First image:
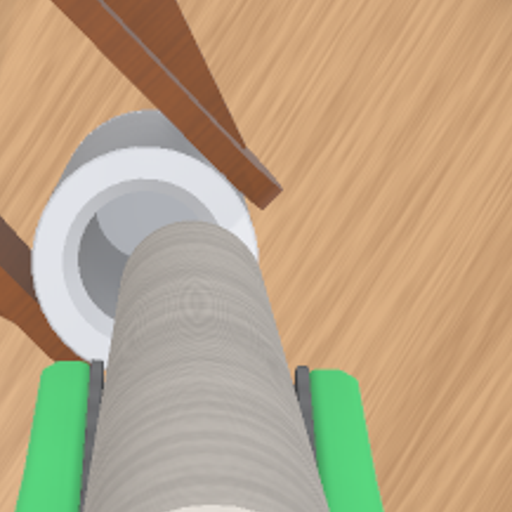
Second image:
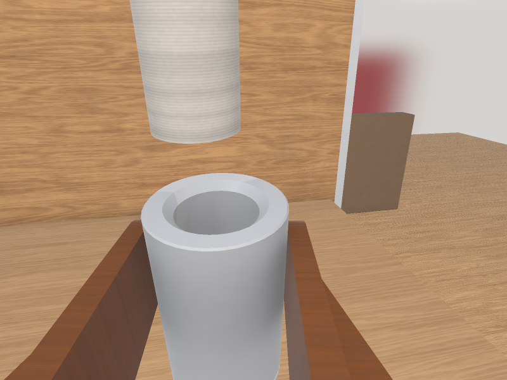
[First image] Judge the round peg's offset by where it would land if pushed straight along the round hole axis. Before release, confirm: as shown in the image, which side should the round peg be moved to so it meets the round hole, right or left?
Left
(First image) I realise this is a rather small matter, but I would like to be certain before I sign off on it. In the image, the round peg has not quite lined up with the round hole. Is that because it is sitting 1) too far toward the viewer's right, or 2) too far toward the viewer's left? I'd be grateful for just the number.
1
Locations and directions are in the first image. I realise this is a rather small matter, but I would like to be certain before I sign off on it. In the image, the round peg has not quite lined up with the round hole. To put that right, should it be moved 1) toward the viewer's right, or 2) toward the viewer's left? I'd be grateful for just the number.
2
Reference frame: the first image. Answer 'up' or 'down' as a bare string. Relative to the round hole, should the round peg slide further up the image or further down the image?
up
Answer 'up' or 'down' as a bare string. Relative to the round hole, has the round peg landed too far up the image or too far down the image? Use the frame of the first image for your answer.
down
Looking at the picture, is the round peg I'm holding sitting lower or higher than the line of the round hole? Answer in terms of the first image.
lower
